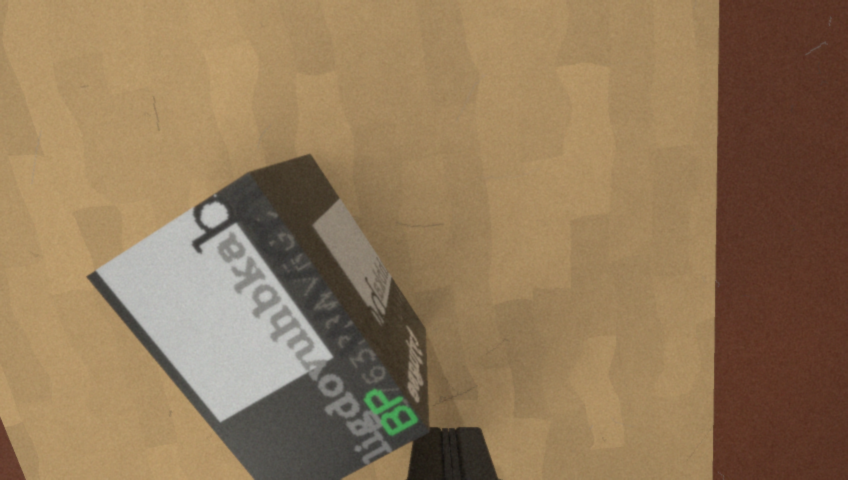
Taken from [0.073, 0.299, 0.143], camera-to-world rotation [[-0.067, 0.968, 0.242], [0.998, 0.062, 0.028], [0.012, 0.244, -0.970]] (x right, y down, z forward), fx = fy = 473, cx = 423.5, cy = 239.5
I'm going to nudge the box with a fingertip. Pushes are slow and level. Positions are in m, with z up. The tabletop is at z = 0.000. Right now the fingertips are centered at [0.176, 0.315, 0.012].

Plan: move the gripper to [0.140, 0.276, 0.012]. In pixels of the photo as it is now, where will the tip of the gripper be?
[326, 344]

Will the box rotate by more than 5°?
Yes.
